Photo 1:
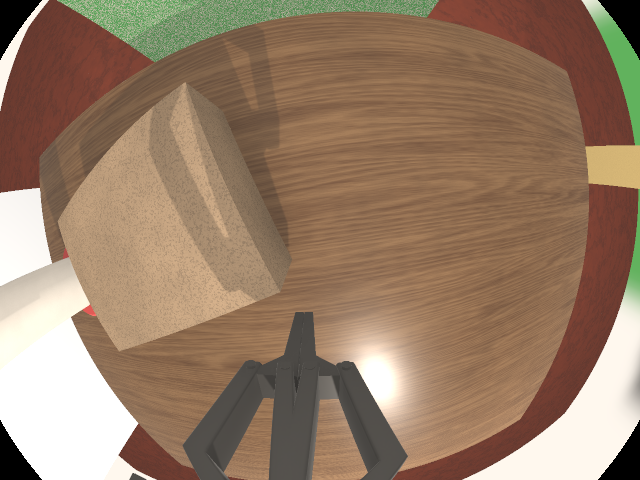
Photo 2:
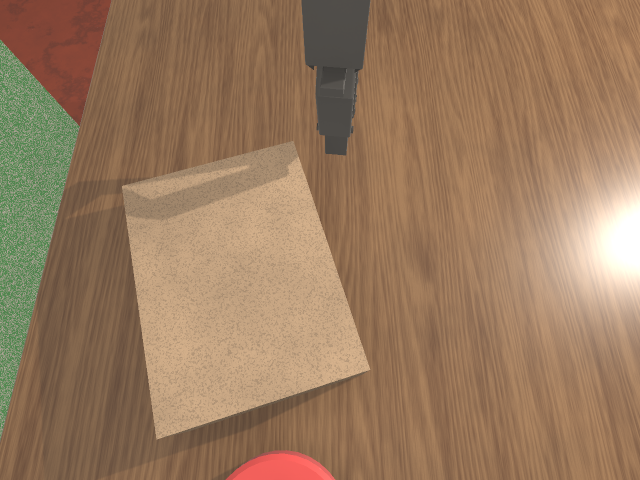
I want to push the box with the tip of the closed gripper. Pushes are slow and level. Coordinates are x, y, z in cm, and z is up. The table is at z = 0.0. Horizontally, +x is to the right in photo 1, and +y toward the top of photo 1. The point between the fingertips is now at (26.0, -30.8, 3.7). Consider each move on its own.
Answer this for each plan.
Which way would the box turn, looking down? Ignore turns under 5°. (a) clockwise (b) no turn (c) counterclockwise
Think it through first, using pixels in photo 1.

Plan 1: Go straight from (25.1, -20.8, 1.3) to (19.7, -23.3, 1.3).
Center of mass: (150, 238)
Path: (290, 162) to (213, 203)
Looking along the push, its line passes 0.1 cm left of the center of mass.
That leaves almost no lever to turn it.
Answer: b

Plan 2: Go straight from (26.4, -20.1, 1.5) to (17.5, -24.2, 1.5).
Center of mass: (150, 238)
Path: (309, 150) to (187, 217)
The line of the push goes through the center of mass.
That leaves almost no lever to turn it.
Answer: b

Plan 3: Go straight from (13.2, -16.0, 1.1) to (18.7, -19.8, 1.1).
Center of mass: (150, 238)
Path: (149, 119) to (202, 154)
Looking along the push, its line passes 6.9 cm left of the center of mass.
Pushing on the left turns it clockwise.
Answer: a

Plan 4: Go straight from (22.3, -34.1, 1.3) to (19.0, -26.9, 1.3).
Center of mass: (150, 238)
Path: (261, 339) to (208, 252)
Looking along the push, its line passes 3.2 cm right of the center of mass.
Pushing on the right turns it counterclockwise.
Answer: c

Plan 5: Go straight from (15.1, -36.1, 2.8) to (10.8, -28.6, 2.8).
Center of mass: (150, 238)
Path: (183, 357) to (125, 275)
Looking along the push, its line passes 5.0 cm left of the center of mass.
Pushing on the left turns it clockwise.
Answer: a
